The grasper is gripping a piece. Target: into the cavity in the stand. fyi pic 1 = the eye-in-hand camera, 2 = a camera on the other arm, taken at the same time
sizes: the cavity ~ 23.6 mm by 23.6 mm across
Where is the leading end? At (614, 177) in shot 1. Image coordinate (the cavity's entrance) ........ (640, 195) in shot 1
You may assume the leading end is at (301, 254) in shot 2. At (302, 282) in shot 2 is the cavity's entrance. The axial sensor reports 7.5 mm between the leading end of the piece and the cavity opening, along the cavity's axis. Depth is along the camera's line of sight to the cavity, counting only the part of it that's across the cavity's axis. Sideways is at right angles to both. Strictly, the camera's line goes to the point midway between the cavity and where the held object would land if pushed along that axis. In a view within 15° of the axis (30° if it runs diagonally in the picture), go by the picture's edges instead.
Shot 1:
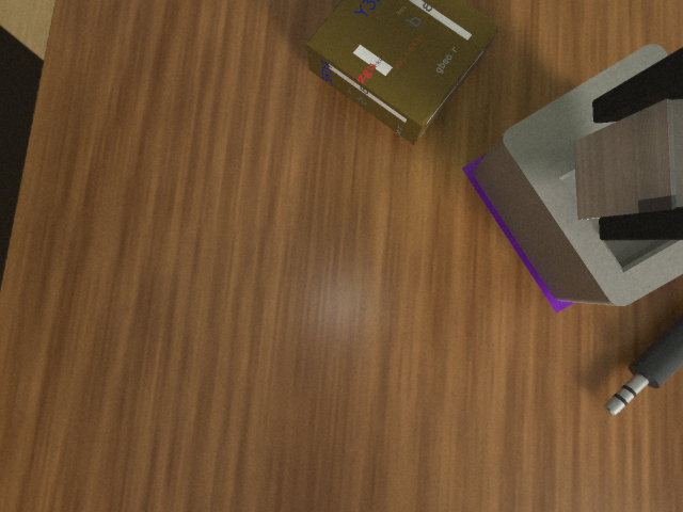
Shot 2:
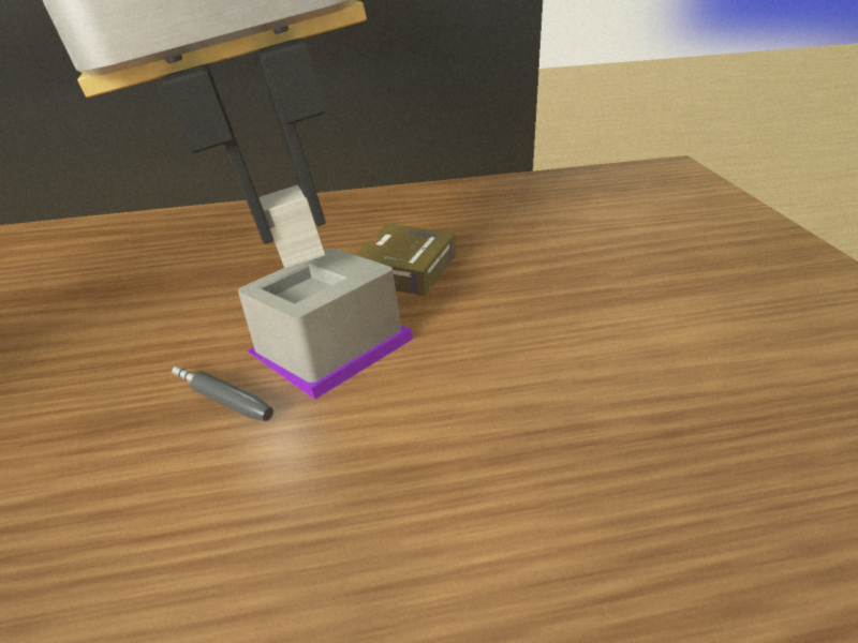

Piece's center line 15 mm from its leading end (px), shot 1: (674, 162)
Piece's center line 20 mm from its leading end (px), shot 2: (285, 208)
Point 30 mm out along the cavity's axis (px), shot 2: (285, 208)
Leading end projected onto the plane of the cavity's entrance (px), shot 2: (305, 271)
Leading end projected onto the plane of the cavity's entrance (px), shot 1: (594, 186)

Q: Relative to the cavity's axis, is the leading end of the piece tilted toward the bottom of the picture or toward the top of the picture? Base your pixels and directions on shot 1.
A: Up

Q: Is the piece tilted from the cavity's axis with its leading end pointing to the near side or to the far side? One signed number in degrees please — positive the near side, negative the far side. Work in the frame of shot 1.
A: 1

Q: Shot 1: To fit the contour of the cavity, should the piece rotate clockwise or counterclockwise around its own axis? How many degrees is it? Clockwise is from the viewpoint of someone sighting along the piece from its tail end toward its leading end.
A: Counterclockwise, 26°

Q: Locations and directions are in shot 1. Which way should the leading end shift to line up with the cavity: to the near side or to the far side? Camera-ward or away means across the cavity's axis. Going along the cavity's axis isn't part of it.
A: Far side

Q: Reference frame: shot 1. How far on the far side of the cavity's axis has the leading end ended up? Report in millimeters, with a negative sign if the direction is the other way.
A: -8.2

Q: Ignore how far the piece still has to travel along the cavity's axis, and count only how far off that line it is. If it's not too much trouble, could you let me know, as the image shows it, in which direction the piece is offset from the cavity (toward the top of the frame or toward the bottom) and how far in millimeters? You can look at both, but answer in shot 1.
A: Toward the top of the frame, 5.6 mm

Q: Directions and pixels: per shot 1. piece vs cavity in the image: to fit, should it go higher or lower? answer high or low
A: low

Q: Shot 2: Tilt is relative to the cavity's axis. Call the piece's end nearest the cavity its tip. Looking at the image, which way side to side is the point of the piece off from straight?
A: Right

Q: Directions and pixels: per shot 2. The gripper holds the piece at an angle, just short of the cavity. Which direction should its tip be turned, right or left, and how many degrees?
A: Left, 6 degrees
